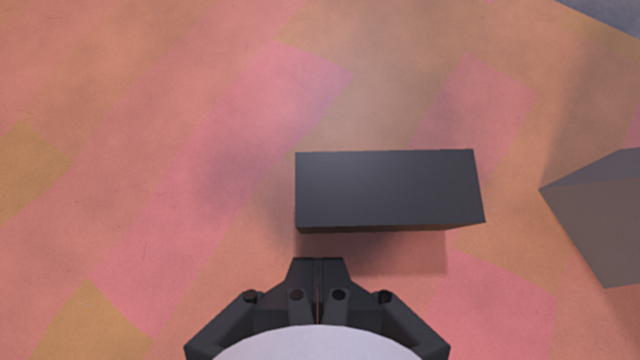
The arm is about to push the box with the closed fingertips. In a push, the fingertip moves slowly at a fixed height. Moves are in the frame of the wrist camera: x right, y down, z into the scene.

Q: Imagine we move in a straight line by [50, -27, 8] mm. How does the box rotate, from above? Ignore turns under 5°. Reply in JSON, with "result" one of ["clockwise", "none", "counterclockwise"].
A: {"result": "counterclockwise"}

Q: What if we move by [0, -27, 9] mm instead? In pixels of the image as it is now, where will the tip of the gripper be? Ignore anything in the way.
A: [318, 203]

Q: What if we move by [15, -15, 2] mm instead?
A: [353, 233]

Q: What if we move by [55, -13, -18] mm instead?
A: [475, 247]

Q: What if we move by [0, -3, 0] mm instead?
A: [317, 261]
